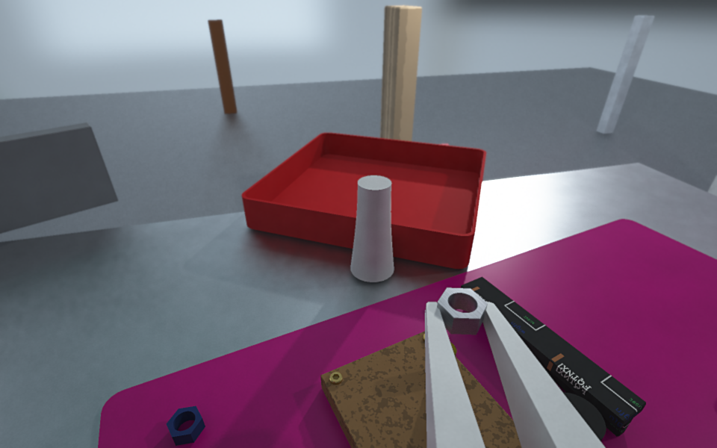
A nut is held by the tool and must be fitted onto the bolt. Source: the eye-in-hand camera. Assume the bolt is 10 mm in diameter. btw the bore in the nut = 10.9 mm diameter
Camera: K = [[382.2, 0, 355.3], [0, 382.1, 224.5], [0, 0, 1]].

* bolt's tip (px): [445, 348]
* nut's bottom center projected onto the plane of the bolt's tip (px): [450, 365]
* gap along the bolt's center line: 27 mm
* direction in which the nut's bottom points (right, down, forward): [0.00, 0.85, 0.52]
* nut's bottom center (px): [459, 318]
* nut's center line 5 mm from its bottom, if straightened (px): [461, 309]
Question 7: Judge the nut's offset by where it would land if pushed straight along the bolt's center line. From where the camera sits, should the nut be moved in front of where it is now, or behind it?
behind
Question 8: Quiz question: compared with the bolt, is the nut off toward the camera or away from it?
Toward it
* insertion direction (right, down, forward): [0.00, 0.85, 0.52]
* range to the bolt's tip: 18.2 cm
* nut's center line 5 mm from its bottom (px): [461, 309]
